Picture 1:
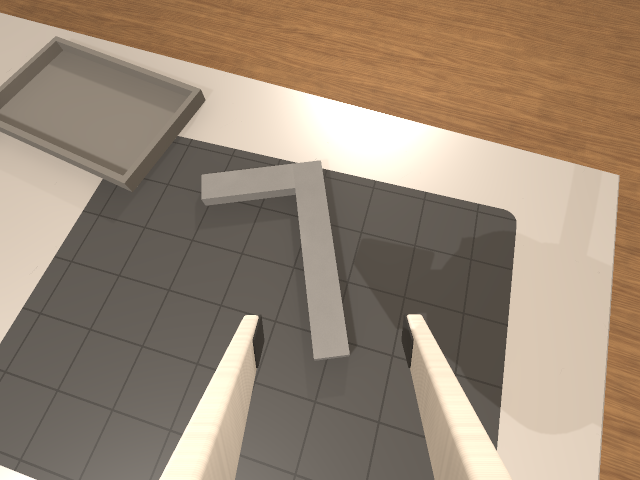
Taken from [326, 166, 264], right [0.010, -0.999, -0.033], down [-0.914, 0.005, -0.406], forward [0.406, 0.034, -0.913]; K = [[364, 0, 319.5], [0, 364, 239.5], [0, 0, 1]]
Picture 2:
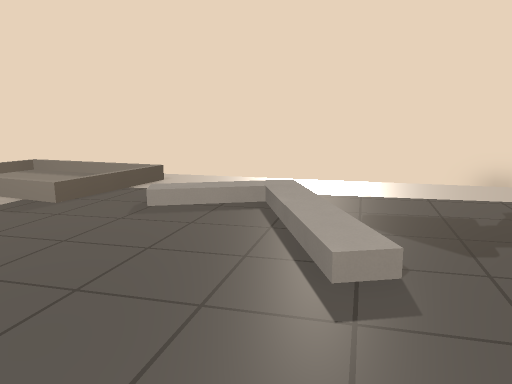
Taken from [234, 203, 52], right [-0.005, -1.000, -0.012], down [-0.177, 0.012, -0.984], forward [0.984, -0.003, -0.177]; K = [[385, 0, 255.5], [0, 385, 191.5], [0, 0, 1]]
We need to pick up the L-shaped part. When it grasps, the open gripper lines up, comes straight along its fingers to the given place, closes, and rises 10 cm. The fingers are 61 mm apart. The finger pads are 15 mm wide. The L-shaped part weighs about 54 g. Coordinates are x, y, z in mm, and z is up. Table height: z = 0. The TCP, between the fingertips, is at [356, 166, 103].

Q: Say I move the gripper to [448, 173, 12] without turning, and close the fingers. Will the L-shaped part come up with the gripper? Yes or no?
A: Yes

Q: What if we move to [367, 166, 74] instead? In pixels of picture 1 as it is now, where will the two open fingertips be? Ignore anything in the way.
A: [274, 315] and [391, 315]
